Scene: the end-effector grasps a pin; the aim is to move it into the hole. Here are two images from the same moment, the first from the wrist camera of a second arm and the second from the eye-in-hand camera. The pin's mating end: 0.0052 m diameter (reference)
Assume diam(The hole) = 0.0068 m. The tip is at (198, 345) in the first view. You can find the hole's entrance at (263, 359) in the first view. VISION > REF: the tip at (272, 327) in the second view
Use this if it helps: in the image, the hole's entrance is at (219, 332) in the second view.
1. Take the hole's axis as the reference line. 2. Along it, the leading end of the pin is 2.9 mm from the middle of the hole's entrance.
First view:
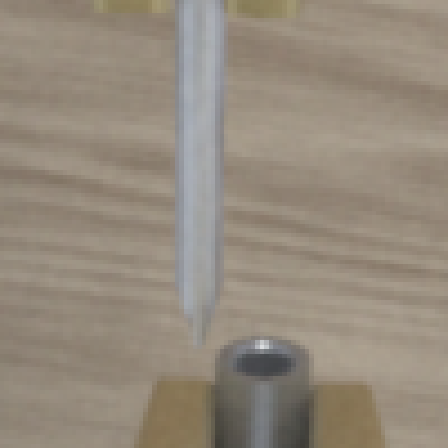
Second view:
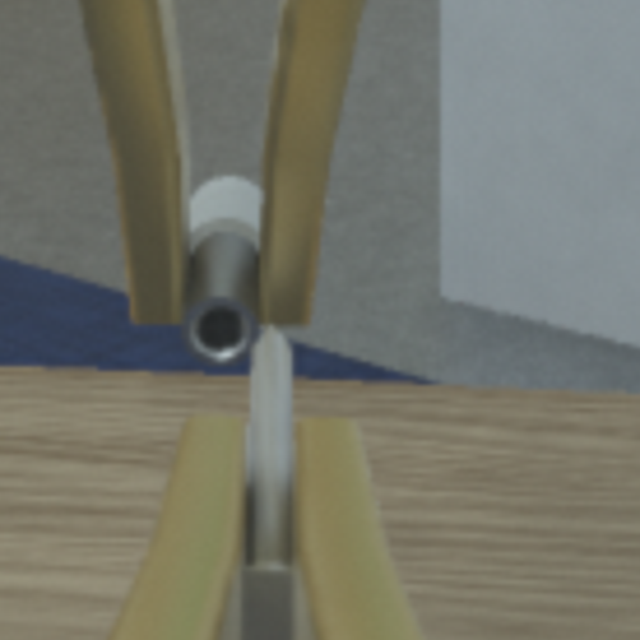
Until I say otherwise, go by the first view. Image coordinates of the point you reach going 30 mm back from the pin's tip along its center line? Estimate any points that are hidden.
(200, 91)

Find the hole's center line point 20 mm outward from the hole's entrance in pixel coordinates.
(267, 198)

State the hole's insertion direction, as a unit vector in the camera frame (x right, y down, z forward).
[-0.02, 0.90, 0.44]

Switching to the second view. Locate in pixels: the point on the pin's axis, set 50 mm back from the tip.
(268, 530)

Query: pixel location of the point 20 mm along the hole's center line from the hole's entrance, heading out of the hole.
(214, 401)

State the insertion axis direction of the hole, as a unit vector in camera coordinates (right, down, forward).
[0.01, -0.42, 0.91]

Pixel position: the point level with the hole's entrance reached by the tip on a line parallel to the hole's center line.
(272, 317)

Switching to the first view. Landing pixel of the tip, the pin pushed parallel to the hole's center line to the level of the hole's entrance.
(198, 368)

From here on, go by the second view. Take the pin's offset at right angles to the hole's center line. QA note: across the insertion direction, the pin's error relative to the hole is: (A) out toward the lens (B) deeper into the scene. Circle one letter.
A

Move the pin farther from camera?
Yes
